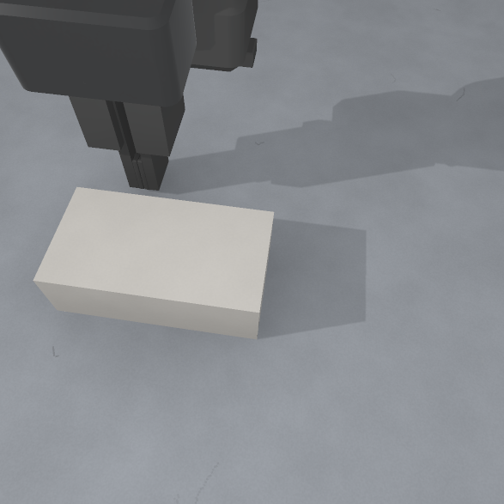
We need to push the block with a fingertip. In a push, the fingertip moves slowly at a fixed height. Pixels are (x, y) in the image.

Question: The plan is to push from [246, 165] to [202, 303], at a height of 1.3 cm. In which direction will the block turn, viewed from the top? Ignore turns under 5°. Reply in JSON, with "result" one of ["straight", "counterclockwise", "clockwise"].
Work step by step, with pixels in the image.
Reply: In the image, it goes mostly down.
The center of mass is at [164, 261].
The push's line passes right of the center of mass.
Pushing down, right of the center of mass, turns it clockwise.
Answer: {"result": "clockwise"}
